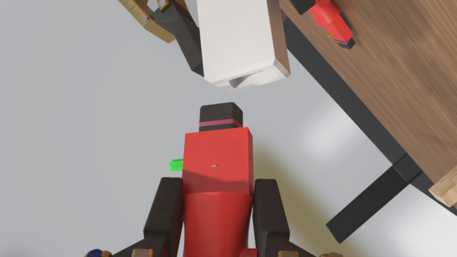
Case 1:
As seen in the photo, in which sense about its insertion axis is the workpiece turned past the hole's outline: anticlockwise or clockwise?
clockwise

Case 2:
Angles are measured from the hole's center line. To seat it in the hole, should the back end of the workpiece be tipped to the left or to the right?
right

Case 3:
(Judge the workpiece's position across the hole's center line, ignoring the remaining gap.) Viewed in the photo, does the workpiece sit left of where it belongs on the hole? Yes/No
Yes

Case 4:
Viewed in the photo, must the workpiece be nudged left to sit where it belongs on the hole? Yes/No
No

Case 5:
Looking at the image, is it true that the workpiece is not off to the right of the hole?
Yes

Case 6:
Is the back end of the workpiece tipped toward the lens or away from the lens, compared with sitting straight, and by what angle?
Toward the lens, 13°

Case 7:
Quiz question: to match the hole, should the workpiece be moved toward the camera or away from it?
Toward it

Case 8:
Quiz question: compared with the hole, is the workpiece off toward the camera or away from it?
Away from it
